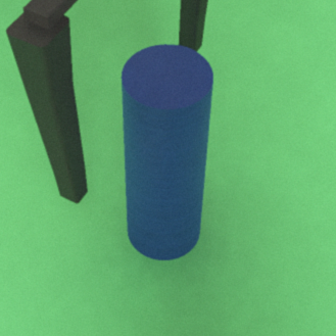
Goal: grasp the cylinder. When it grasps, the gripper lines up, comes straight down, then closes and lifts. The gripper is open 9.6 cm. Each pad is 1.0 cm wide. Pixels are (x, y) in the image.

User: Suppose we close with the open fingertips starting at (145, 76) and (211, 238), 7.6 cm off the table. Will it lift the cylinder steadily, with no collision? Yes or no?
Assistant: Yes
